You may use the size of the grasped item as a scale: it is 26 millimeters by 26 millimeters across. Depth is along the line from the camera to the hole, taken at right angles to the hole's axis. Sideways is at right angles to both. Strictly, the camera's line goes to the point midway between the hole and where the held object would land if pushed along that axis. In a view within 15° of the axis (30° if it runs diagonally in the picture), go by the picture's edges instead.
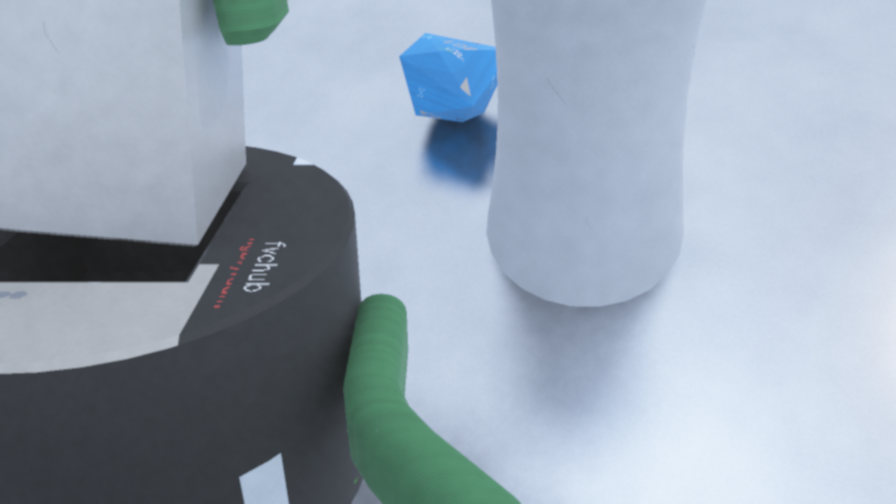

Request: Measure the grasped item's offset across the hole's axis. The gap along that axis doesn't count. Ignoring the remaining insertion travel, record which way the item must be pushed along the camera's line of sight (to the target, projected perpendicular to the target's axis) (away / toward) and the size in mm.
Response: Toward, 5.3 mm

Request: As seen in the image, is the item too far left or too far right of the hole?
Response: Too far right

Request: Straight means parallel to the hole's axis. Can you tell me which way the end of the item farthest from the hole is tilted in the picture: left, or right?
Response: Right

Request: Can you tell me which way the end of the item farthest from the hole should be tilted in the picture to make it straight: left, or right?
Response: Left

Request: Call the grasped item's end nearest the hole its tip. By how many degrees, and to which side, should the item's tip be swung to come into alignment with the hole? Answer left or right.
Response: 5 degrees, right

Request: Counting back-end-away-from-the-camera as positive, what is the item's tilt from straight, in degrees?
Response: -3 degrees
